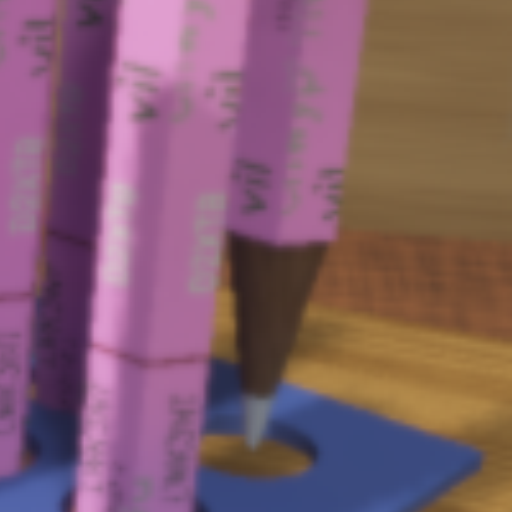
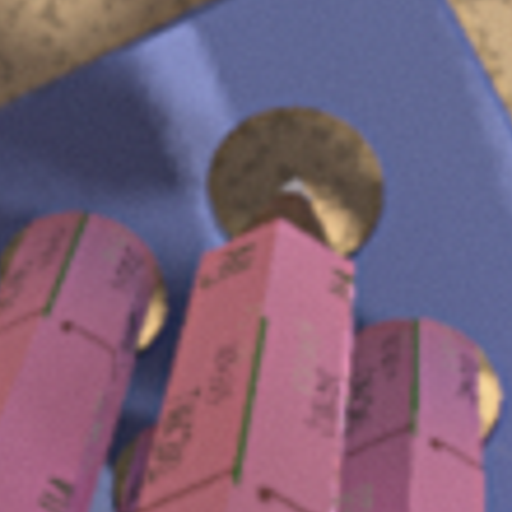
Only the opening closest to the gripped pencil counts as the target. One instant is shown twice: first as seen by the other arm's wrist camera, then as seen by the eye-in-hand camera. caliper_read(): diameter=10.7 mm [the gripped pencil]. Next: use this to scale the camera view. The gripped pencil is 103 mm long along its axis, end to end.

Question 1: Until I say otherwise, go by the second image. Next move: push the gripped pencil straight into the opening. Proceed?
Yes. It's lined up and straight, so push it straight in.
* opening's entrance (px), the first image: (247,445)
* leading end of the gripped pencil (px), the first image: (252,444)
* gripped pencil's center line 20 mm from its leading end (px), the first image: (278,231)
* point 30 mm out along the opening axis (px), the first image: (288,119)
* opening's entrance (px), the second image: (294,191)
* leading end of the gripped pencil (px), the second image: (296,187)
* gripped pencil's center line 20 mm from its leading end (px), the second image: (277,294)
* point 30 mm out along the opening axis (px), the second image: (265,363)
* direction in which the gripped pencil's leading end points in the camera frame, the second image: [0.14, -0.24, 0.96]
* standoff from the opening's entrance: 0.0002 m
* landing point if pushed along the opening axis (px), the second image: (296,186)
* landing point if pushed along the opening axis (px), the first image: (251,445)
